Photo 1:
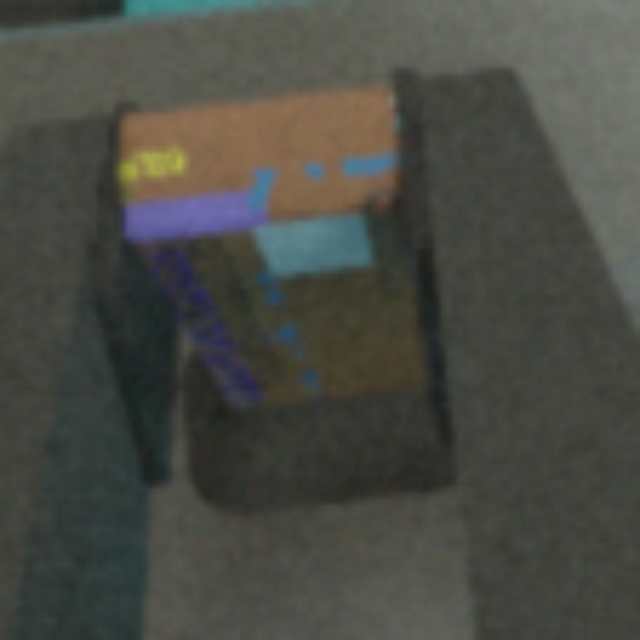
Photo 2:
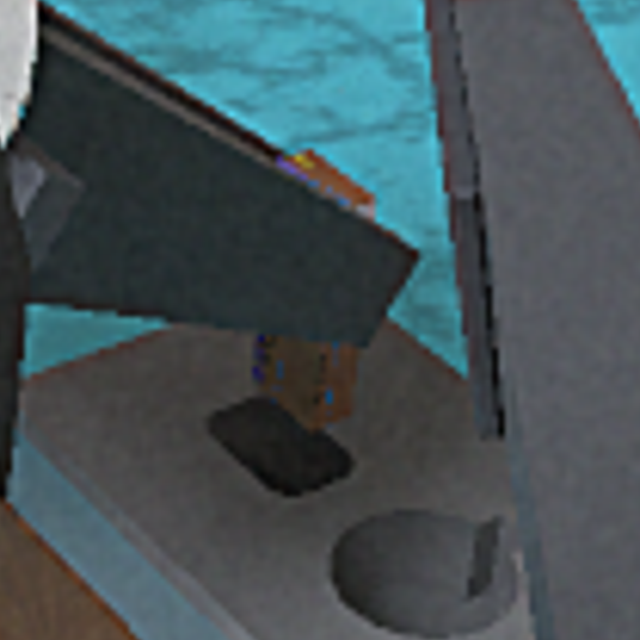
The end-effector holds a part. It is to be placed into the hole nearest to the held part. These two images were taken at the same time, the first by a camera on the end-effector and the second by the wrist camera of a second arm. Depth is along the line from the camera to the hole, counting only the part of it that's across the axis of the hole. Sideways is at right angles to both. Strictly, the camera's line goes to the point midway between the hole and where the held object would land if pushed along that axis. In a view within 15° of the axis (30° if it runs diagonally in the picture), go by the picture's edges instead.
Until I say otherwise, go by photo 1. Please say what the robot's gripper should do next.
It's lined up and straight, so guide it straight in.
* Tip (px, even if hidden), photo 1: x=329, y=348
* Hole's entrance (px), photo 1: x=330, y=407
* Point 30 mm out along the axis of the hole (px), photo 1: x=282, y=291
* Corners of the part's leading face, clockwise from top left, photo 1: x=229, y=316, x=421, y=293, x=431, y=380, x=236, y=404
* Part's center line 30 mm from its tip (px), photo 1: x=278, y=211
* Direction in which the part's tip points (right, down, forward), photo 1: [0.02, 0.33, 0.94]
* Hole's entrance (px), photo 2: x=279, y=444
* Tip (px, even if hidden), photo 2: x=300, y=398
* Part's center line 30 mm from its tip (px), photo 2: x=318, y=230
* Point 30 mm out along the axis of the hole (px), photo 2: x=295, y=279
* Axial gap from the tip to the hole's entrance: 8.2 mm
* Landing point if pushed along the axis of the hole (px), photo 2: x=296, y=442
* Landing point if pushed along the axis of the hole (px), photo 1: x=340, y=376
